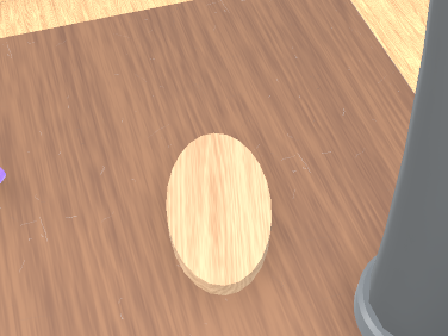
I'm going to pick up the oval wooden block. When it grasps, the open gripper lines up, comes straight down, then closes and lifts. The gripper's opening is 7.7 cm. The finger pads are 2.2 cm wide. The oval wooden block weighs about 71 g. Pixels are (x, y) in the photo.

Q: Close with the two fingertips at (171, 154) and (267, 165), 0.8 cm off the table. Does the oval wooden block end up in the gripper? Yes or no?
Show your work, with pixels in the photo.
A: Way in: clear.
The fingers overlap it by 0.6 cm from their tips.
Width at the pads: 6.6 cm
Once gripped, the pads press on it about 20° from head-on.
Weight: about 71 g
Center of mass: (218, 208), 4.6 cm horizontally from the middle of where it's gripped
The pads can hold that.
Answer: Yes
